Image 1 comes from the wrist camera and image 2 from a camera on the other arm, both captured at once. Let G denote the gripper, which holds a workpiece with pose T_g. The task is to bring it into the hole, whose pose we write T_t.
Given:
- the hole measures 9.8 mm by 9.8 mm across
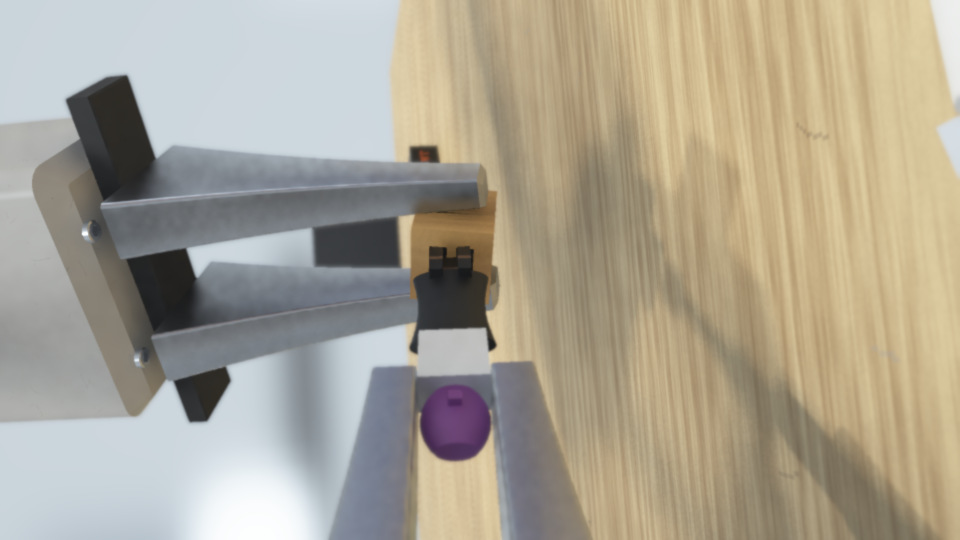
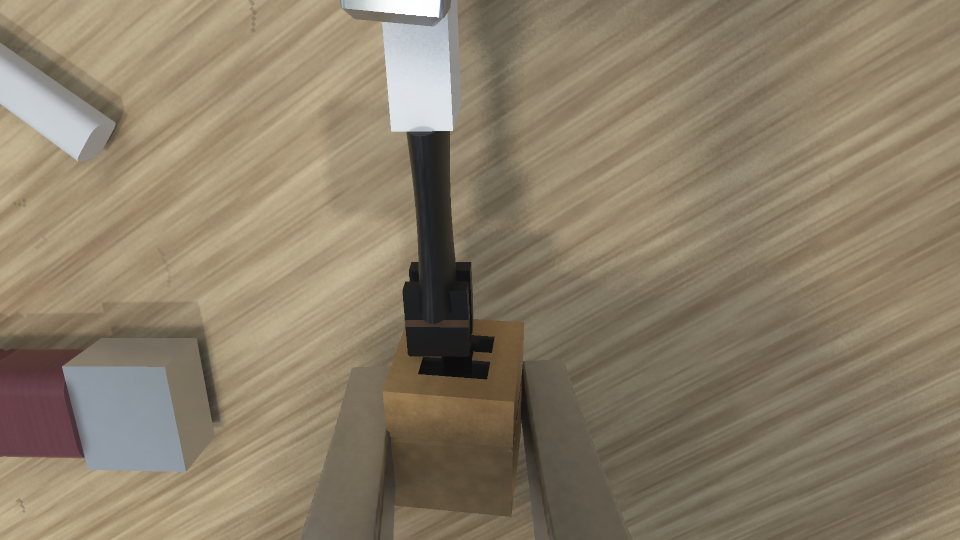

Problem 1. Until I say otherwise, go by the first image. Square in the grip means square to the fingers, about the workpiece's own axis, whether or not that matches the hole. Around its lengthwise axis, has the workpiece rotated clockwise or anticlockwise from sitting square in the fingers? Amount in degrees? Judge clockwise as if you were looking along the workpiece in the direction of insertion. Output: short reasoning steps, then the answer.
Across its tip, its midline runs from (431, 264) to (469, 263)
Square in the fingers, that would run from (431, 264) to (469, 263)
So it's rolled about 0°
Answer: 0°
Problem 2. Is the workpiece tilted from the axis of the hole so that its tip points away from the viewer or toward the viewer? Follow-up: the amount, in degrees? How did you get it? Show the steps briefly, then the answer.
If it were straight, the workpiece would be seen about 29° from end-on
It's seen about 27° from end-on
Its rear end leans 29 - 27 = 2° toward the viewer, so its tip points away from the viewer
Answer: 2° away
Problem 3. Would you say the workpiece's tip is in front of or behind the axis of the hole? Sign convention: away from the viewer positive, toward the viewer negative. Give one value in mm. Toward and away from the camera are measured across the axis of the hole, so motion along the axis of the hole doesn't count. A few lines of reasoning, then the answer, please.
The first image: tip at (450, 263), hole at (450, 267)
The second image: tip at (442, 340), hole at (457, 354)
Let g be the gap along the axis, d the offset away from the first image's camera, and s the offset to the right in the first image
s ≈ -0.2 mm
In the first image it looks -0.8 mm out along the axis: 0.49 g + 0.87 d = -0.8
In the second image it looks 2.1 mm out along the axis: 0.78 g - 0.17 d + 0.6 s = 2.1
Solving: g = 2.4 mm, d = -2.2 mm
Answer: -2.2
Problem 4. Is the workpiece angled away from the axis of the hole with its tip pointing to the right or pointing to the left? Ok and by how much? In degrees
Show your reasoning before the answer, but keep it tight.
Tip at (450, 263)
50 mm back along its center line: (454, 405)
If it were straight, that would be at (424, 412)
The difference has a component of 28.7 px to the right
At about 6.2 px/mm, that's 28.7 / 6.2 = 4.6 mm
Its rear end leans asin(4.6 / 50) = 5° that way, so its tip points to the left
Answer: 5° left
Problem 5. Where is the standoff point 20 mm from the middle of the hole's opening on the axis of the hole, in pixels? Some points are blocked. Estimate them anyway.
(442, 315)
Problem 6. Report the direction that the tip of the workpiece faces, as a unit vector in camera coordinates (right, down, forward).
[-0.05, -0.46, 0.88]
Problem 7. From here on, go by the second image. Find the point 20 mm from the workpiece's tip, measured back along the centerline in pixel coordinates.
(434, 212)
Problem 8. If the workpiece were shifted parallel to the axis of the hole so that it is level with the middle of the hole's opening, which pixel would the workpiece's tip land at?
(442, 353)
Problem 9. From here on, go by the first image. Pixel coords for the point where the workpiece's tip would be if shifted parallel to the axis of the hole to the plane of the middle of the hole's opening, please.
(451, 258)
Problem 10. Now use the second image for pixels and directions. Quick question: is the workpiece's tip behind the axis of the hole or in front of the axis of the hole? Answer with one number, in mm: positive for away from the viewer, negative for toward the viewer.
0.4
